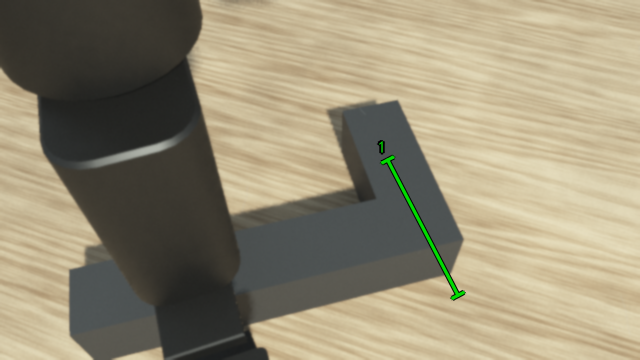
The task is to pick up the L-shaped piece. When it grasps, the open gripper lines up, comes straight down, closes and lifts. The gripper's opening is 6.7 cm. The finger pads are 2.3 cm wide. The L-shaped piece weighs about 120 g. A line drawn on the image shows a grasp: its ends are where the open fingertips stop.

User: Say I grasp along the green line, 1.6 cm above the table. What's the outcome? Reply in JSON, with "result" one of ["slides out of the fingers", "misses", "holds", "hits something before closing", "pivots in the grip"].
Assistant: {"result": "hits something before closing"}
